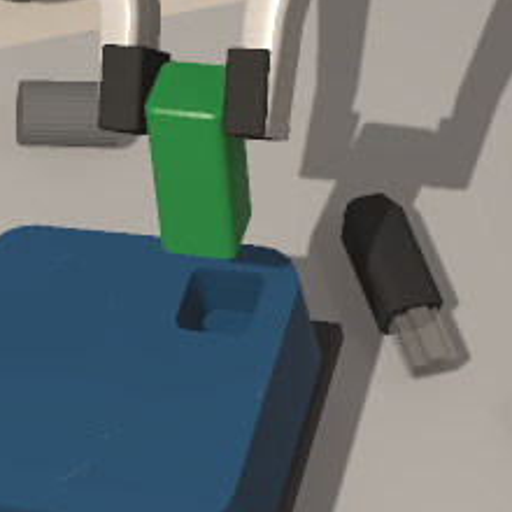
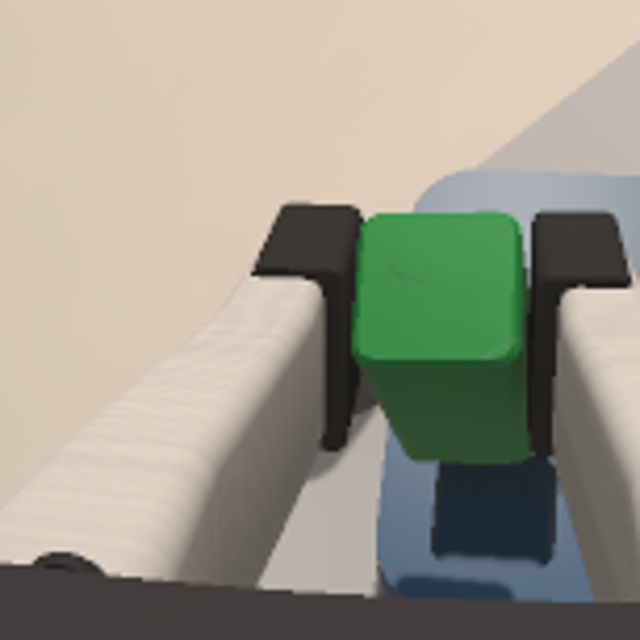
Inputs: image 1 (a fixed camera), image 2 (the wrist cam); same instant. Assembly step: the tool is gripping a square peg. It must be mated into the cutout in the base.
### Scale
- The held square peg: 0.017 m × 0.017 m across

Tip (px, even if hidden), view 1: [207, 231]
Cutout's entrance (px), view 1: [220, 300]
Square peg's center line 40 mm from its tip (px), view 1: [192, 93]
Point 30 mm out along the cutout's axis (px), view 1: [193, 220]
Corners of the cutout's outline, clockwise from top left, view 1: [193, 266], [267, 273], [247, 336], [172, 328]
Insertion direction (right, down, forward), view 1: [0.30, 0.61, 0.74]
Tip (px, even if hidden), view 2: [470, 401]
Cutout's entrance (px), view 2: [495, 510]
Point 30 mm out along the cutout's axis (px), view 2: [501, 429]
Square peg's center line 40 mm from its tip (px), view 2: [438, 292]
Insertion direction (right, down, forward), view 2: [0.03, 0.66, 0.75]
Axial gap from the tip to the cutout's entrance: 30.8 mm
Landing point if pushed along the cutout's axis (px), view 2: [467, 487]
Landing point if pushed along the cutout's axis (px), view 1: [233, 314]
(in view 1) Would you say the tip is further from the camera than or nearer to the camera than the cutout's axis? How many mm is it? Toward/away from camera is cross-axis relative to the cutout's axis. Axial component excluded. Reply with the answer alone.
Nearer, 5.1 mm
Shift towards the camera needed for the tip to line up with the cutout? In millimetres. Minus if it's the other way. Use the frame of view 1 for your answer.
-5.1
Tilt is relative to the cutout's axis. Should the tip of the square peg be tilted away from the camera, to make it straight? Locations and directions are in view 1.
Yes
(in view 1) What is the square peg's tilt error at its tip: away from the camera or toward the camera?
The tip is off by 6° toward the camera.
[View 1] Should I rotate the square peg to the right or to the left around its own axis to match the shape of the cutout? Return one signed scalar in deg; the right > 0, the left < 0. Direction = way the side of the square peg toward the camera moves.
-2
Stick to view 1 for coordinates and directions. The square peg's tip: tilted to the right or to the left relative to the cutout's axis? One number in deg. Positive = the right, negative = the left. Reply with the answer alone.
-9
